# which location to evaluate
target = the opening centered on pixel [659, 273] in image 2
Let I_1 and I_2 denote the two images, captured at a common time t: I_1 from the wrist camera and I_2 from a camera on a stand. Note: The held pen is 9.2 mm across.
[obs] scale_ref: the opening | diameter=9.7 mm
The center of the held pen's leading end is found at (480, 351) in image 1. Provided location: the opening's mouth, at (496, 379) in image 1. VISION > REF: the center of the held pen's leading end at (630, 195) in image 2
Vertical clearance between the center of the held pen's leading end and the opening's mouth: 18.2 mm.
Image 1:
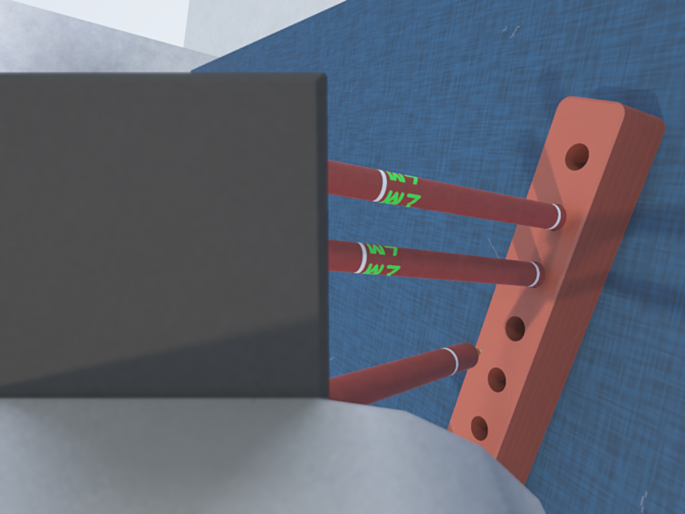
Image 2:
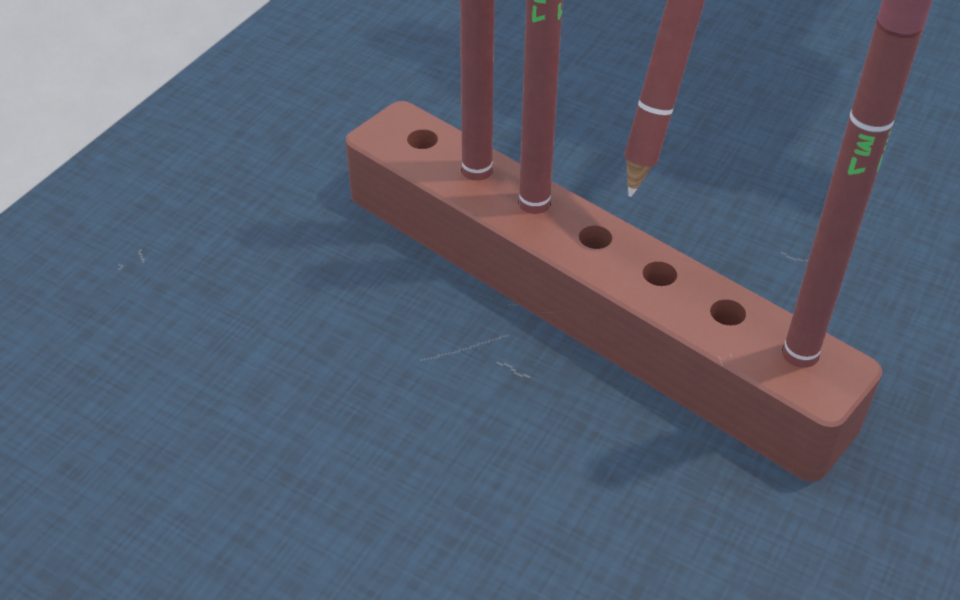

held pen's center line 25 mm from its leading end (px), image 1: (447, 361)
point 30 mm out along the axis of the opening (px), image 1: (438, 382)
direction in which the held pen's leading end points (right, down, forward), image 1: [0.64, 0.00, 0.77]
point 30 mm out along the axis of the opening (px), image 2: (672, 193)
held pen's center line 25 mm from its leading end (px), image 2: (654, 111)
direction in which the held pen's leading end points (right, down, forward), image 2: [-0.20, 0.85, 0.48]
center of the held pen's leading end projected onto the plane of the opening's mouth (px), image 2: (624, 243)
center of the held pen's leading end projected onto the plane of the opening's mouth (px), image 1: (515, 350)

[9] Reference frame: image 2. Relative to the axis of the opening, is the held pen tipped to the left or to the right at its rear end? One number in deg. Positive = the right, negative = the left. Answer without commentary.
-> 8

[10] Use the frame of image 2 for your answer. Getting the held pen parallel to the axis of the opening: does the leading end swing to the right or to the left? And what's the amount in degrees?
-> right, 8 degrees

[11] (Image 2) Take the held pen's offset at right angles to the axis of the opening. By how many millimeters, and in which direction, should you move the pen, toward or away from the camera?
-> 10.3 mm toward the camera

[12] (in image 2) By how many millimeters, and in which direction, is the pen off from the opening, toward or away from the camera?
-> 10.3 mm away from the camera

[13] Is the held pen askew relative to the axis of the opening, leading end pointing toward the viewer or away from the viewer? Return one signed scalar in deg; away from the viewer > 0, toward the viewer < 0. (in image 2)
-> -19

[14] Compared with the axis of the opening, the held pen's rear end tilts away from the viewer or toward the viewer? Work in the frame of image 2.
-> away

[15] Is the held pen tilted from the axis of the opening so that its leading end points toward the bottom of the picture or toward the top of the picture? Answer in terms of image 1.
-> up

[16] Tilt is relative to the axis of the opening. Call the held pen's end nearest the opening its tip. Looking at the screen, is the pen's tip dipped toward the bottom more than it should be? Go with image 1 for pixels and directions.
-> No
